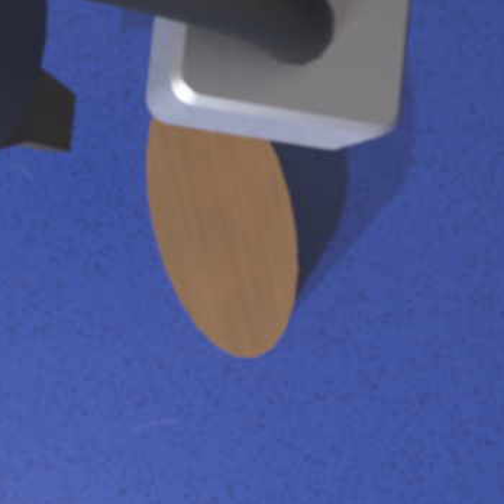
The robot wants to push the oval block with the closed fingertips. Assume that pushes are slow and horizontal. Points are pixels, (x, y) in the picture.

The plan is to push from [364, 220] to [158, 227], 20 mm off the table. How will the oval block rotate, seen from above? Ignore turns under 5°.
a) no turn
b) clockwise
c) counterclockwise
b
